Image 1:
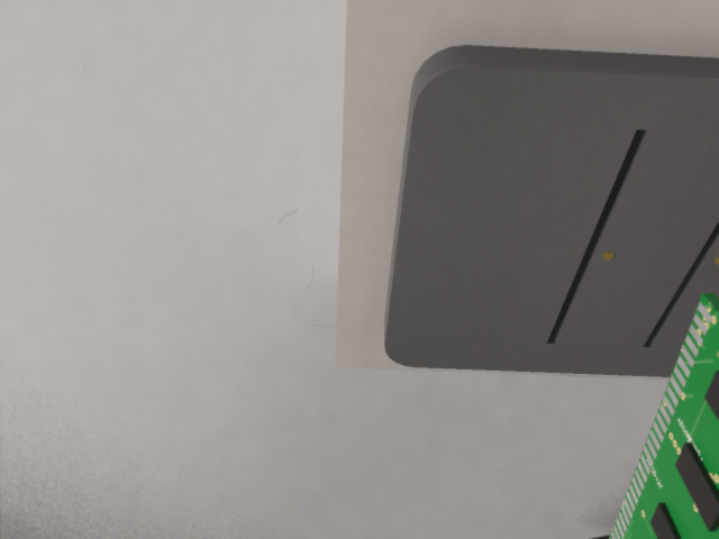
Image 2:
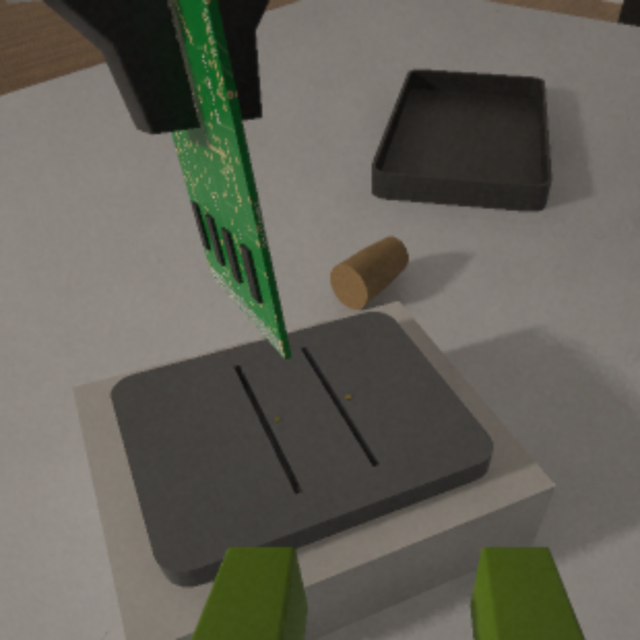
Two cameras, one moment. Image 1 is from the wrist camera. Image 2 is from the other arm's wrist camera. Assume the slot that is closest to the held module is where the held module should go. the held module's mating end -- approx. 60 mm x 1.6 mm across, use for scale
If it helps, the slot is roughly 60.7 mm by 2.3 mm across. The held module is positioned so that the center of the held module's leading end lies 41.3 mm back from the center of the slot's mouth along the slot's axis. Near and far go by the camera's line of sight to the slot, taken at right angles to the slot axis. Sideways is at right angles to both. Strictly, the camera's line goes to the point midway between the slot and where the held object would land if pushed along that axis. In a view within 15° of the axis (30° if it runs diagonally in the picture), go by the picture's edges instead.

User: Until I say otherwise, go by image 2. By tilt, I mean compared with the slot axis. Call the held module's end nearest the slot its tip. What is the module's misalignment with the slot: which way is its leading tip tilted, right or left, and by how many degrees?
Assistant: Right, 2 degrees
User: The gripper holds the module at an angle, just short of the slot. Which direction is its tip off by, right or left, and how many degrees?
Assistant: Right, 2 degrees
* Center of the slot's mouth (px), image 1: (589, 254)
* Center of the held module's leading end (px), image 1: (651, 437)
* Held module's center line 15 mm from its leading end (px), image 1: (690, 517)
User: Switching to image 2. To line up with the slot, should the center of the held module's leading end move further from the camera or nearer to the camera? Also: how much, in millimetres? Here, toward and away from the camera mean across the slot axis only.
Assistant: Further, 2.8 mm
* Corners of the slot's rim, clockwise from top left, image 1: (636, 131), (648, 131), (556, 342), (546, 342)
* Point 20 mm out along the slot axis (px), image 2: (253, 372)
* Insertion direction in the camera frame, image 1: [0.01, -0.71, 0.71]
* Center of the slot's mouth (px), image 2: (265, 423)
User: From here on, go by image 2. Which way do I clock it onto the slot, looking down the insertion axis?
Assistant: Clockwise
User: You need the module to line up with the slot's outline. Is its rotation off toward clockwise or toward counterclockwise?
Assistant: It's off toward counterclockwise.
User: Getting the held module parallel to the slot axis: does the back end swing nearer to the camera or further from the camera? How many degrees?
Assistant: Nearer, 11 degrees
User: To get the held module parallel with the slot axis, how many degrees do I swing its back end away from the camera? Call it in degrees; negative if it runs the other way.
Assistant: -11
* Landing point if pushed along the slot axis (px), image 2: (270, 428)
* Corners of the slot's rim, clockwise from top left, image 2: (233, 367), (240, 365), (302, 490), (294, 493)
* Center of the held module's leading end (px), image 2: (246, 311)
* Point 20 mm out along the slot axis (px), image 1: (616, 327)
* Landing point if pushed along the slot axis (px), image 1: (589, 264)
